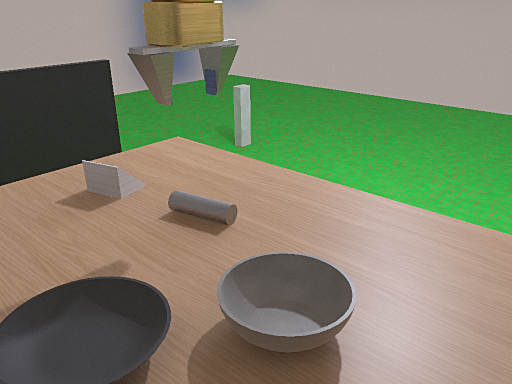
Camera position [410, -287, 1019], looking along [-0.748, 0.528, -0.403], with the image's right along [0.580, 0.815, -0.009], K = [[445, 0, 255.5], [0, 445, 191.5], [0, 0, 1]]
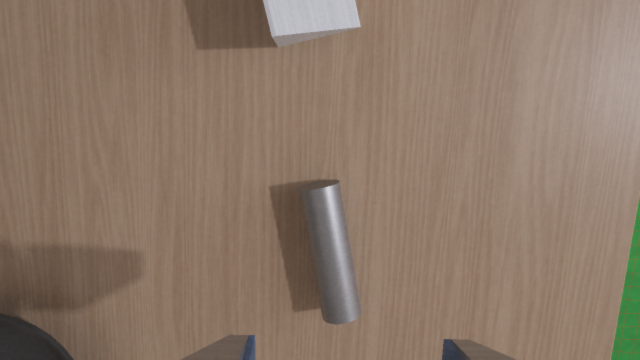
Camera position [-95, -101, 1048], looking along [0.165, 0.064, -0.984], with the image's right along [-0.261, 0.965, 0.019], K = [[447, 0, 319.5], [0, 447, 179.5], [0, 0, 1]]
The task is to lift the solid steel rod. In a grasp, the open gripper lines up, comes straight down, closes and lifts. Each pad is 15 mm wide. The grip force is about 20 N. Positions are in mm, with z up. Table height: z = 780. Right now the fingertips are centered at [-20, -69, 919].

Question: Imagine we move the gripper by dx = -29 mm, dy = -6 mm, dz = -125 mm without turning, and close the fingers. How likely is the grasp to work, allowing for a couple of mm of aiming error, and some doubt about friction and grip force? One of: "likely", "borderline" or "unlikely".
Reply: borderline
